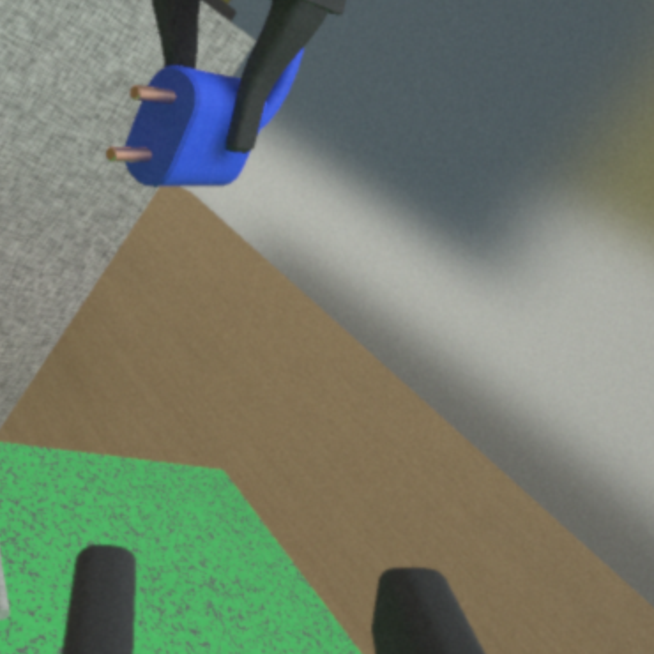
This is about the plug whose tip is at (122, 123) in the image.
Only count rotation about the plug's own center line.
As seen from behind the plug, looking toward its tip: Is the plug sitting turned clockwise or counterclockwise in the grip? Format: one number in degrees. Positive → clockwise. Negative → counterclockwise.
-12.3
